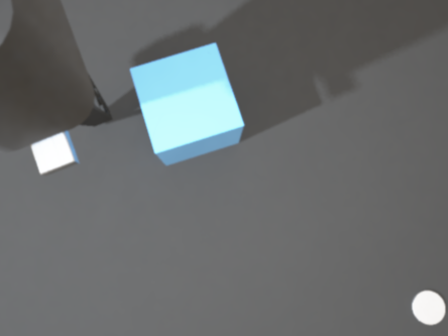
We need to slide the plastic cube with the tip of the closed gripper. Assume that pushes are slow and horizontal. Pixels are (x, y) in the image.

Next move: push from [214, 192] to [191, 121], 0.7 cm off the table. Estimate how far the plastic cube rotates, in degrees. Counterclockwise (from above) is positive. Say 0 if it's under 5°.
0
